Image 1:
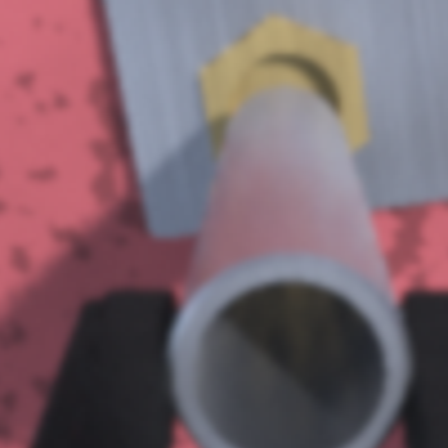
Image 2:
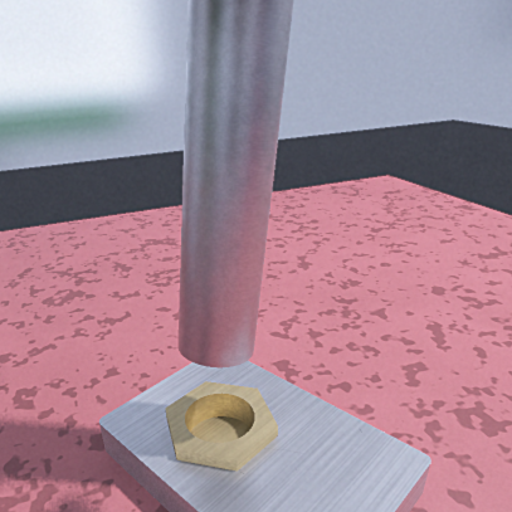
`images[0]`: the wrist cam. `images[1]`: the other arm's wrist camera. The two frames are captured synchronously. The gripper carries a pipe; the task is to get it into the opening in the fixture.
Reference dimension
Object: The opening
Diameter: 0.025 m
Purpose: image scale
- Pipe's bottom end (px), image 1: (284, 145)
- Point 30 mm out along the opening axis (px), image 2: (215, 346)
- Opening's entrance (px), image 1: (285, 107)
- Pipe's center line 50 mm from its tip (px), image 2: (227, 190)
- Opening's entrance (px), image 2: (219, 416)
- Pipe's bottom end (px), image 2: (215, 346)
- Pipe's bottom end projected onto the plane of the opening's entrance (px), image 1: (285, 106)
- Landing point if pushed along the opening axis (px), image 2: (219, 416)
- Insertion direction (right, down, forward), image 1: [-0.02, -0.30, 0.95]
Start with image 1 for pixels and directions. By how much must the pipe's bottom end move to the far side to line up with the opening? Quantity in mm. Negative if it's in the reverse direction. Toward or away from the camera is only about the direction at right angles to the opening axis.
0.0
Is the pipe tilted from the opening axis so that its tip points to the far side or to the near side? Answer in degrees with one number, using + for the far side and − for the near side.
7
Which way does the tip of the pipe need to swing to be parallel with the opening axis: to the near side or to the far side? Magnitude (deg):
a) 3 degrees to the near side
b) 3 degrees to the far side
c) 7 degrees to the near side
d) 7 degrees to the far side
c
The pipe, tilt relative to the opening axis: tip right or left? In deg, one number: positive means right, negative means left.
0
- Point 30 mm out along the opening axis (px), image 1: (284, 146)
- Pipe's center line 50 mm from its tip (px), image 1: (286, 196)
